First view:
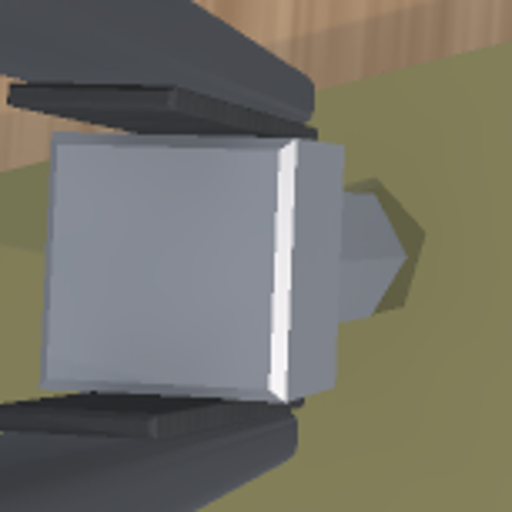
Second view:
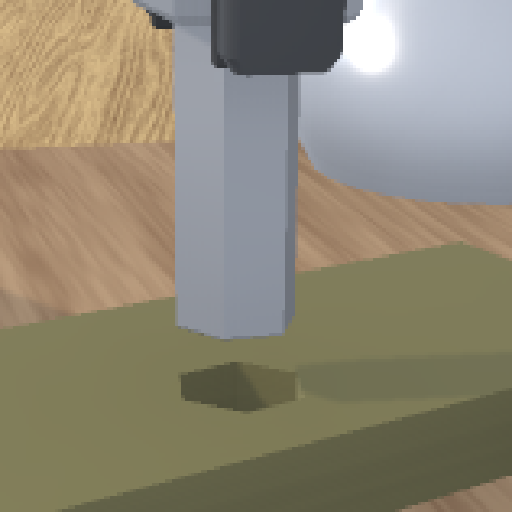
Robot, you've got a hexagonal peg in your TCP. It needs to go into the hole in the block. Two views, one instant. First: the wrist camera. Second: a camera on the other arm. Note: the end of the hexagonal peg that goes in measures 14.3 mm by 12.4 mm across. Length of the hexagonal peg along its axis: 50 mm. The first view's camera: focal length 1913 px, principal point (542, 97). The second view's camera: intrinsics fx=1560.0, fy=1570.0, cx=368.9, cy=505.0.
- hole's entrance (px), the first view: (353, 250)
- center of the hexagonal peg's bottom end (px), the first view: (339, 253)
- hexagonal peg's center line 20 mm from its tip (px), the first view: (279, 257)
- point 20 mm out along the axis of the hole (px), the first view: (300, 248)
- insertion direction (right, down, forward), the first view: [0.16, 0.09, 0.98]
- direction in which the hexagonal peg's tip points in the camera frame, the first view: [0.17, 0.06, 0.98]
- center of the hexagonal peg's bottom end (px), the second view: (236, 322)
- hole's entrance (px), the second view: (241, 386)
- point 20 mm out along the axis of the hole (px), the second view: (243, 218)
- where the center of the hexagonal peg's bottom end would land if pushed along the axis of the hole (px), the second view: (235, 385)
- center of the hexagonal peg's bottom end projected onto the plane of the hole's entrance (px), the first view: (359, 254)

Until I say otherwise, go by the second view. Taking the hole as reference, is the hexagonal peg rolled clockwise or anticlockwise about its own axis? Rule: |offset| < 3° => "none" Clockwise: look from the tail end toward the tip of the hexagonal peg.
clockwise

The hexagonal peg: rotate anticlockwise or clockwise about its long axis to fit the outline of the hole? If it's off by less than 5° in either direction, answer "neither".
anticlockwise

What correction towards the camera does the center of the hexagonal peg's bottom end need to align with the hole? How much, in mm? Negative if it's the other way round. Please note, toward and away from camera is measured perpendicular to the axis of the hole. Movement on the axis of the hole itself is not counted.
0

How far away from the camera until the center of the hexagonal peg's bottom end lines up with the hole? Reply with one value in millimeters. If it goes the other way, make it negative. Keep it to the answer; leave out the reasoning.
0

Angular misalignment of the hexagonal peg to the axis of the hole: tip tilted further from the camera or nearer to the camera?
nearer

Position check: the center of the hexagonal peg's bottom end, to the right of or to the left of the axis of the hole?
left

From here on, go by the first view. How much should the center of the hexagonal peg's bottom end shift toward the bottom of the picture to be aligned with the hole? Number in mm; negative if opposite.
0
